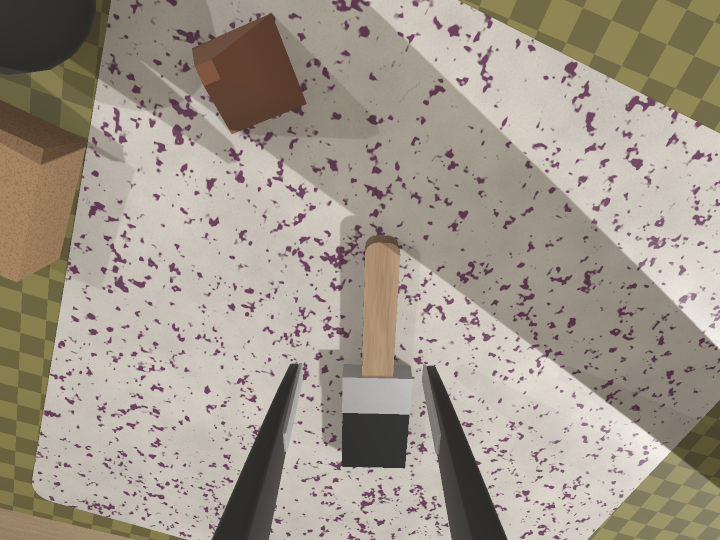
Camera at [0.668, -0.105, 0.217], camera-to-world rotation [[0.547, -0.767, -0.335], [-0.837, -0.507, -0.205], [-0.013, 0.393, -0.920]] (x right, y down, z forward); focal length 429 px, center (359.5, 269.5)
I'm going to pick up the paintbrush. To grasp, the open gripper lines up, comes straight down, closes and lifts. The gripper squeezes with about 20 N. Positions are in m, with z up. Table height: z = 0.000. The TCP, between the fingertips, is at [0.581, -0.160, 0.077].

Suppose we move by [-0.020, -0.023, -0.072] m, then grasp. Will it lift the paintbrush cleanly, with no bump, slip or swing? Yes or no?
Yes

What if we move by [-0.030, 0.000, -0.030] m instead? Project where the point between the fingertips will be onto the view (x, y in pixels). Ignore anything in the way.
[329, 375]

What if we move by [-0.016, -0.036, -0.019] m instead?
[408, 405]

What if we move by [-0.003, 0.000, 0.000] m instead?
[357, 377]

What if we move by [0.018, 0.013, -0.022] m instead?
[360, 296]

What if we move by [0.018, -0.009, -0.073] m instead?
[395, 274]

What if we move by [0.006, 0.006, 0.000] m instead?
[357, 353]

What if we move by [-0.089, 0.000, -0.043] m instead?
[275, 434]

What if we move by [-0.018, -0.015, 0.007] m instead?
[367, 430]
